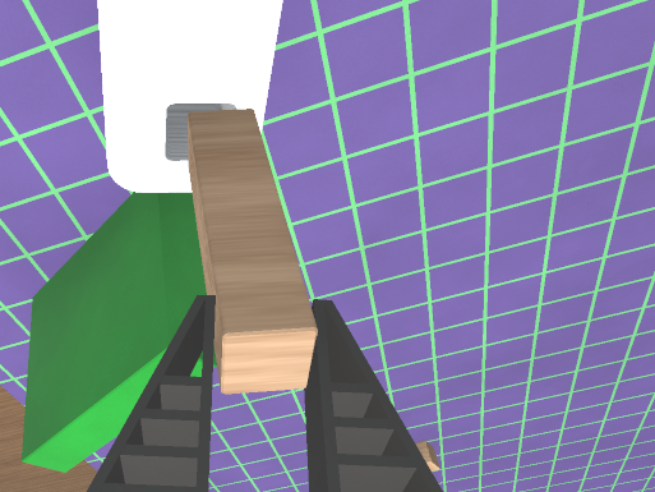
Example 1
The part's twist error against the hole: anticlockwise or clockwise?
The twist error is anticlockwise.
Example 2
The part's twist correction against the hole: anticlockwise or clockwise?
The twist correction is clockwise.
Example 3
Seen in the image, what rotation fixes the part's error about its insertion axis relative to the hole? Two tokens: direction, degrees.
clockwise 3
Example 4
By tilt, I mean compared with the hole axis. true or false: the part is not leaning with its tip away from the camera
false
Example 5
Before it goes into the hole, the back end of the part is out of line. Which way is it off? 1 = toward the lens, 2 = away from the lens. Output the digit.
1
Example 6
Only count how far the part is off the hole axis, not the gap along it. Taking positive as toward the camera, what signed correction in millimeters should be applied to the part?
-7.0 mm
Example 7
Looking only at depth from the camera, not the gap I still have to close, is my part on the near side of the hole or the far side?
It's on the near side.
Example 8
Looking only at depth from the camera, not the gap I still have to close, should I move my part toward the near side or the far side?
Toward the far side.
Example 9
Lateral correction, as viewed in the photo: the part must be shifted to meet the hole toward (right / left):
Left
